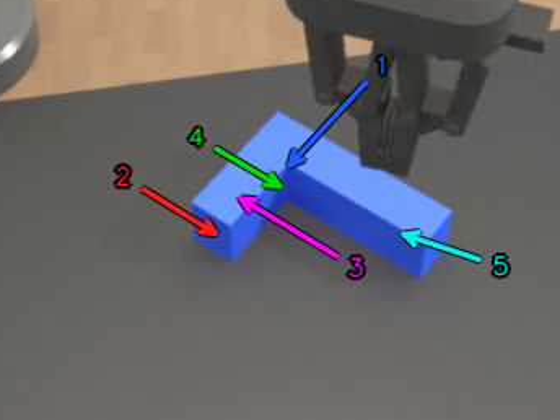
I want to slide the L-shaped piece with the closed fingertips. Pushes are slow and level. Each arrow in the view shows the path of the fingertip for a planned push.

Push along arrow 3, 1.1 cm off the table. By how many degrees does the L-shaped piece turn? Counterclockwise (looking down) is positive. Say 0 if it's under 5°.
-18

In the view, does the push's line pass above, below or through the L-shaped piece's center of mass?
Below it

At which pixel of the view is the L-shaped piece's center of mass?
(315, 196)

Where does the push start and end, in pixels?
From (336, 256) to (241, 198)
